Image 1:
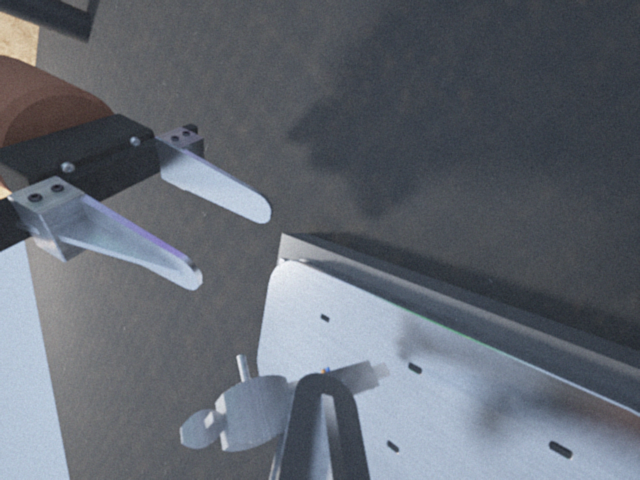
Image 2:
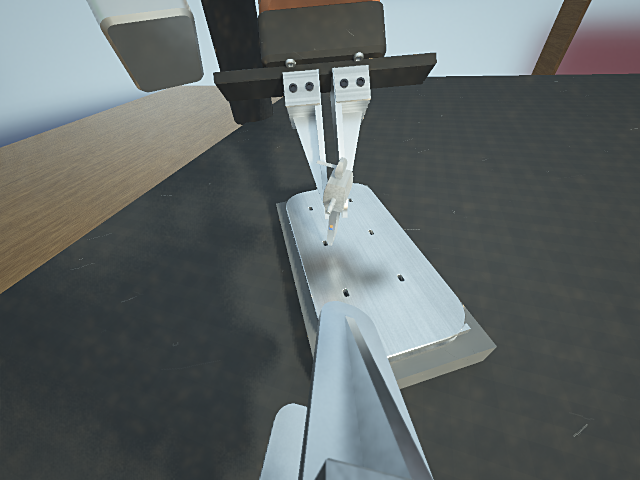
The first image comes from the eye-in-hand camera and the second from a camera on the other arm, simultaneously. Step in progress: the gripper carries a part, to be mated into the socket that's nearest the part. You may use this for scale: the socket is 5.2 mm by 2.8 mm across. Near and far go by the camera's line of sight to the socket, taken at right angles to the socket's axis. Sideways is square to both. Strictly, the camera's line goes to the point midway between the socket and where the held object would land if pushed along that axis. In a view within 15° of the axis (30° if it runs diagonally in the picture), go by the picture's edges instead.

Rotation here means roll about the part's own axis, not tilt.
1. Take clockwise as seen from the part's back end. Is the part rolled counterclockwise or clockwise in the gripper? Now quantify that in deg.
clockwise, 23.5 degrees

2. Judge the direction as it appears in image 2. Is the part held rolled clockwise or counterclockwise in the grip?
clockwise

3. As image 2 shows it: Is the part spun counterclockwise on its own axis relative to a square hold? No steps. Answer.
no

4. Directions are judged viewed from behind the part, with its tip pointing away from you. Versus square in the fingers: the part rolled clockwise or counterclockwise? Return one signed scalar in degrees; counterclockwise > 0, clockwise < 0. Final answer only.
-23.5
